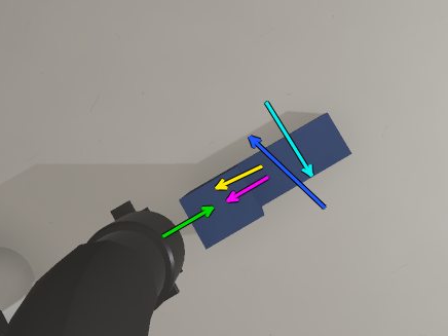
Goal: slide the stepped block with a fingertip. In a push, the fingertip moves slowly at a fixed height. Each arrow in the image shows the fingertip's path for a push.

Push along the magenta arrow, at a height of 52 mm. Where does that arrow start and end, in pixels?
From (267, 177) to (228, 200)

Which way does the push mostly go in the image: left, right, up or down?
left

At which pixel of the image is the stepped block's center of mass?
(246, 188)

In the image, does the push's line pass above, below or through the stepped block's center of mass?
Through it

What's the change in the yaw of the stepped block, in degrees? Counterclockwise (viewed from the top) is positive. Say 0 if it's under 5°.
0
